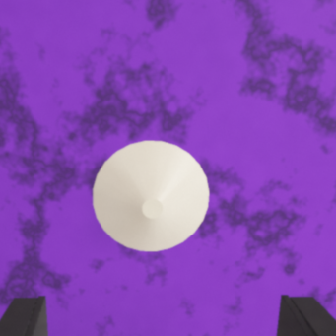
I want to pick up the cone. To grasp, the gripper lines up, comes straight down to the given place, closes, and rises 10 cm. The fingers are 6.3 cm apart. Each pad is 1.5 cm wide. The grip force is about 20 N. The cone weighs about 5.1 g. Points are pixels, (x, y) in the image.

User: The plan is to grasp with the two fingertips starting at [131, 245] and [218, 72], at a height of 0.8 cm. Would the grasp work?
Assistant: No.
